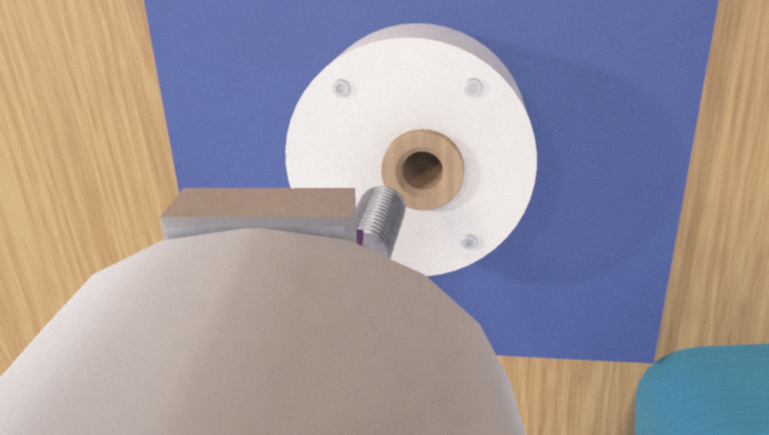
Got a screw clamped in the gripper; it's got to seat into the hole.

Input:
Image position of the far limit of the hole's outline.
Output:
[417, 191]
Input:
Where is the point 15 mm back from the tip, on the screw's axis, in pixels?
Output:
[372, 232]
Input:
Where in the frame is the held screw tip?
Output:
[382, 207]
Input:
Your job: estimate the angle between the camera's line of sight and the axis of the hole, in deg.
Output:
20
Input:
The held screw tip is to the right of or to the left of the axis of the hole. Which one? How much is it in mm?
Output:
8 mm left
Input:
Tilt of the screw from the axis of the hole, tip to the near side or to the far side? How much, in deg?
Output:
0°
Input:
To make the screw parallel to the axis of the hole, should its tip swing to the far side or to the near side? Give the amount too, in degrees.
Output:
0°
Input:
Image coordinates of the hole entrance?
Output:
[422, 172]
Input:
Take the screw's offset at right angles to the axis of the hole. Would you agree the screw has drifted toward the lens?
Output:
Yes
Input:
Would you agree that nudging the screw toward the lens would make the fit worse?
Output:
Yes
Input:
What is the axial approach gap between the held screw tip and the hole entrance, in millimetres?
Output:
45
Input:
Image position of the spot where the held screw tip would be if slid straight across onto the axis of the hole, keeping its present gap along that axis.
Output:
[409, 233]
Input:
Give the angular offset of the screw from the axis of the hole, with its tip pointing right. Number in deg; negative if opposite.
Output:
2
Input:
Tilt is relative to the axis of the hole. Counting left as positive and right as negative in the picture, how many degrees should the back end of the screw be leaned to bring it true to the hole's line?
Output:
-2°
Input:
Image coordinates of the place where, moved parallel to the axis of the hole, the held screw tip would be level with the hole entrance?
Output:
[401, 151]
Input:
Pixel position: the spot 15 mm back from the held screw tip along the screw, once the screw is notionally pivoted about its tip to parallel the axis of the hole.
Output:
[374, 233]
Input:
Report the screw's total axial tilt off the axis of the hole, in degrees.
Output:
2
